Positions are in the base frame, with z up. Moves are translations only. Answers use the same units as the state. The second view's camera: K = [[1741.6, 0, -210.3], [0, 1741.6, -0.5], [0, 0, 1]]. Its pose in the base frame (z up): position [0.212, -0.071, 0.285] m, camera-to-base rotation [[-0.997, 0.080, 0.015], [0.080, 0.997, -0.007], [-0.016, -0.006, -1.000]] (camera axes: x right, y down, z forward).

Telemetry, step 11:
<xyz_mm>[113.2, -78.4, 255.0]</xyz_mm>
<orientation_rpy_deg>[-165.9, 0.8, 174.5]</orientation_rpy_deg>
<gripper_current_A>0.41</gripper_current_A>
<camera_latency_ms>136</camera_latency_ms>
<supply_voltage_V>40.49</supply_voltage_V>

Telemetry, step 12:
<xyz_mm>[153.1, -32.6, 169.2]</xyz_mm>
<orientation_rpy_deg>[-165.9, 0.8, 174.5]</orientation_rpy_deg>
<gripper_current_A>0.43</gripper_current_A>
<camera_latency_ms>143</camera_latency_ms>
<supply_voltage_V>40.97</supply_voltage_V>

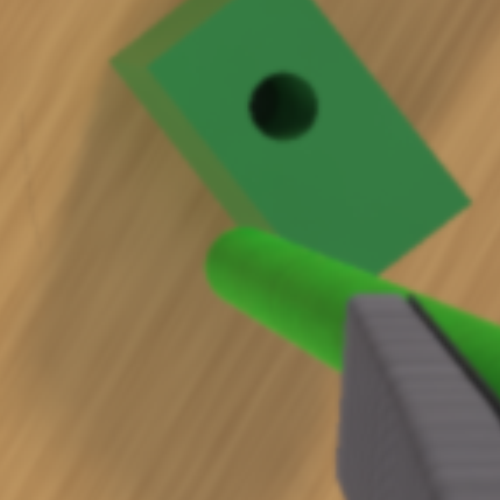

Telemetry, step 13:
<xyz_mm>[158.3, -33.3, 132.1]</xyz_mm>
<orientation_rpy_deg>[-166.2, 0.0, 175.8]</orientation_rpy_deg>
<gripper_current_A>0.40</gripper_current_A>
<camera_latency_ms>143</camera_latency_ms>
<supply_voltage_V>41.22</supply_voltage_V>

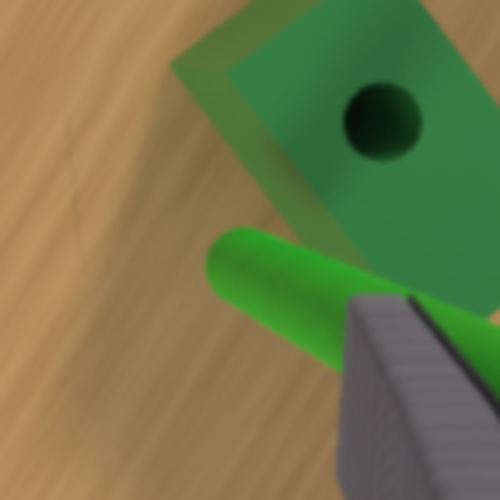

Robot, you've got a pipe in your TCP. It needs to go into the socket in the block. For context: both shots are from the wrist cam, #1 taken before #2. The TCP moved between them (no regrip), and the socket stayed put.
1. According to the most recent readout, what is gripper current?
0.40 A
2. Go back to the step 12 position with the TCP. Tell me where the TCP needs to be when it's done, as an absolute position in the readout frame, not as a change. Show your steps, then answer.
Now at [158.3, -33.3, 132.1]
Move by [-5.2, 0.7, 37.1]
x: 158.3 - 5.2 = 153.1
y: -33.3 + 0.7 = -32.6
z: 132.1 + 37.1 = 169.2
So: [153.1, -32.6, 169.2]
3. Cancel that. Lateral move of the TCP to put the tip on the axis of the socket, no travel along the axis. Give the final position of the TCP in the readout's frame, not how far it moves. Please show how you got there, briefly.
Now at [158.3, -33.3, 132.1]
Move by [-21.3, -18.2, 0.0]
x: 158.3 - 21.3 = 137.0
y: -33.3 - 18.2 = -51.5
z: 132.1 + 0.0 = 132.1
So: [137.0, -51.5, 132.1]
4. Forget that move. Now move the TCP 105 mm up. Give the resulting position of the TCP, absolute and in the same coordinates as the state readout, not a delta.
[158.3, -33.3, 237.1]
